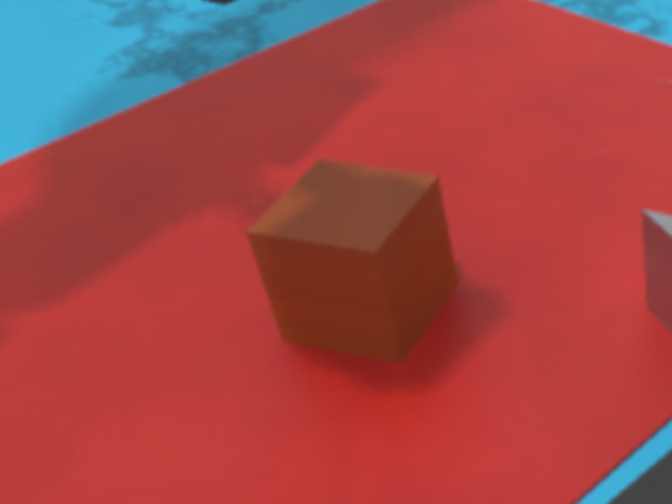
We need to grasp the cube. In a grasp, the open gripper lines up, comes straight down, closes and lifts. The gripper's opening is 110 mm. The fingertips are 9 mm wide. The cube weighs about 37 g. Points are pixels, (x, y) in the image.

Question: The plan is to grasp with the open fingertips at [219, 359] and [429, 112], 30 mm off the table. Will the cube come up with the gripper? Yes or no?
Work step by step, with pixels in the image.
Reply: Way in: clear.
The fingers overlap it by 4 mm from their tips.
Width at the pads: 34 mm
Once gripped, the pads press on it head-on.
Weight: about 37 g
Center of mass: [359, 259], 2 mm horizontally from the middle of where it's gripped
The pads can hold that.
Answer: Yes
